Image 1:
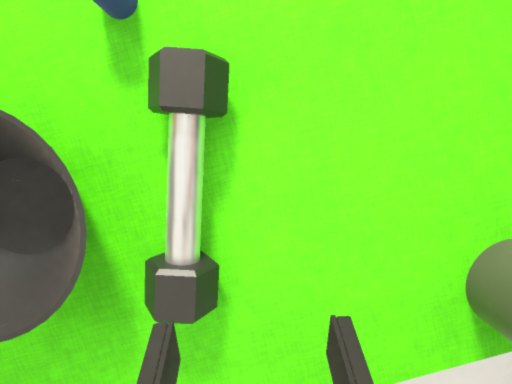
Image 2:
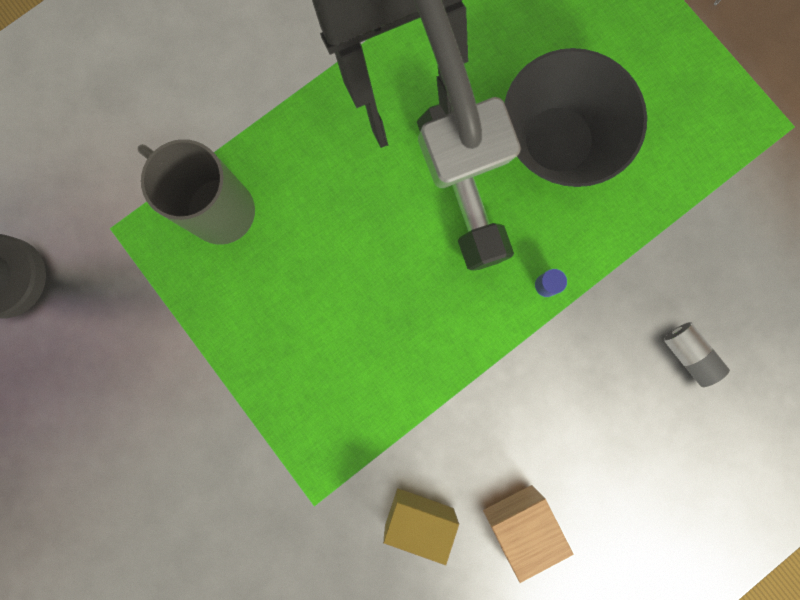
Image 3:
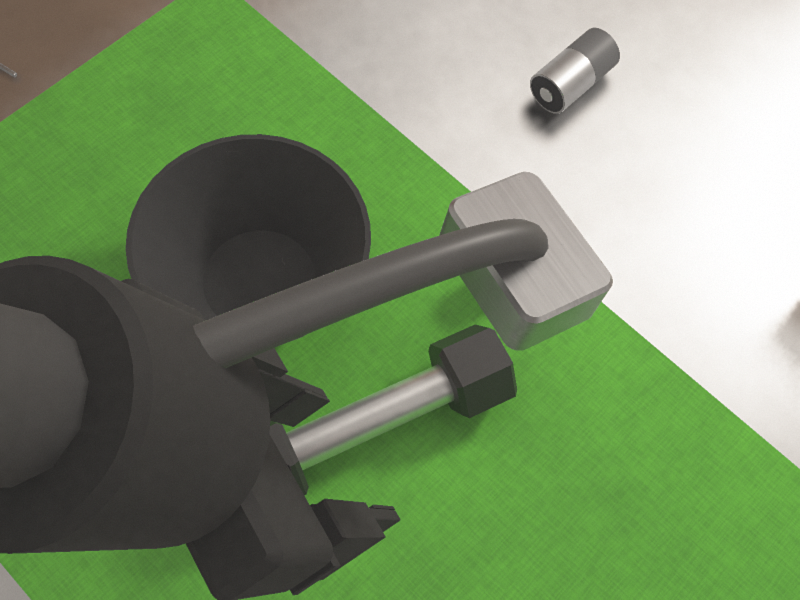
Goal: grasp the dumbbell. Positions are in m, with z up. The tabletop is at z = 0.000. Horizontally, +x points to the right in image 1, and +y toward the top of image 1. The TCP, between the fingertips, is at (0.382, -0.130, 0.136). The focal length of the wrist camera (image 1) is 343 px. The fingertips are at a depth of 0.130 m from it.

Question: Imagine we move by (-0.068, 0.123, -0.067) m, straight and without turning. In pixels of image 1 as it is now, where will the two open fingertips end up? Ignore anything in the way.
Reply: (61, 43) and (172, 41)

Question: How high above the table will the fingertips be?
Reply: 0.069 m

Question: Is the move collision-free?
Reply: Yes.

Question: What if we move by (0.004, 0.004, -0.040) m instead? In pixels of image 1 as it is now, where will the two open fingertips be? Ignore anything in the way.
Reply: (202, 285) and (317, 281)

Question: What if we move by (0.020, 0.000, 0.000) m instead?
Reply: (230, 339) and (379, 333)
